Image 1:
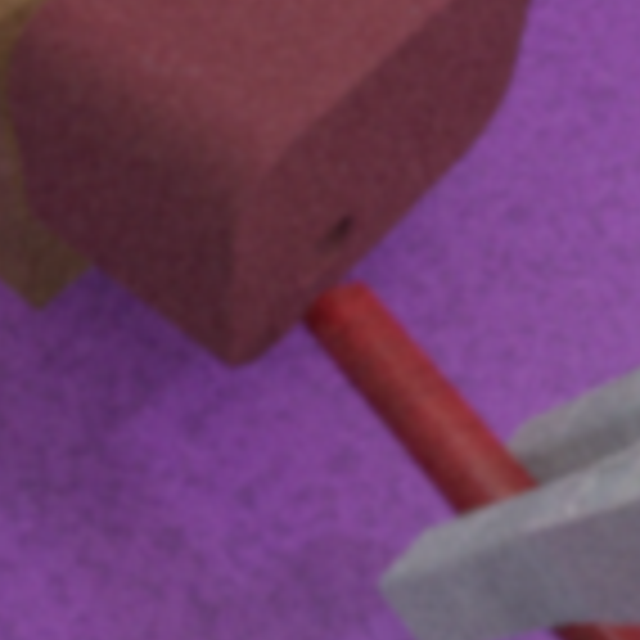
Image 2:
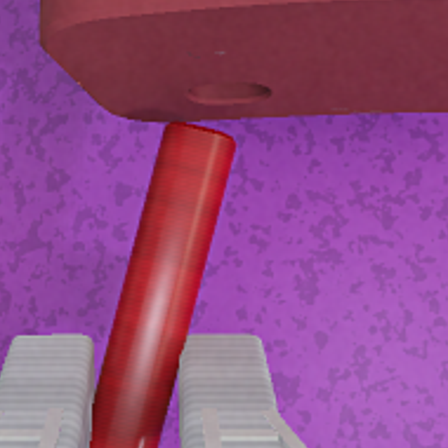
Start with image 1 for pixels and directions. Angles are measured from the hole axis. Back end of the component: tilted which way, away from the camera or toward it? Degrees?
Toward the camera, 7°
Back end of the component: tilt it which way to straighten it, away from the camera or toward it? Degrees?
Away from the camera, 7°
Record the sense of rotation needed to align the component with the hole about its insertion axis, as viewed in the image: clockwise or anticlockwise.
anticlockwise
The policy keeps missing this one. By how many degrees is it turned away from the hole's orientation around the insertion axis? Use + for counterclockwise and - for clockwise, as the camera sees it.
-14°
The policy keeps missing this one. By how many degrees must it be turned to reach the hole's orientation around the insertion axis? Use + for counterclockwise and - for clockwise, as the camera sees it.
14°
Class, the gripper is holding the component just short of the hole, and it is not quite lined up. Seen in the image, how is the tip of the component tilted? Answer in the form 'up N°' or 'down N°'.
up 14°
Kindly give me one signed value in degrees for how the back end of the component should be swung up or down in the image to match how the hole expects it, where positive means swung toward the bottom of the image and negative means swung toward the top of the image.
-14°
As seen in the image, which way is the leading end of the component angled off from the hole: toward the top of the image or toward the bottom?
top
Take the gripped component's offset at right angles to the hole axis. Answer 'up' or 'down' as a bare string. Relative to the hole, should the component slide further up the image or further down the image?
up
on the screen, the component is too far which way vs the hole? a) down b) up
a
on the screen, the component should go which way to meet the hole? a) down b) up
b
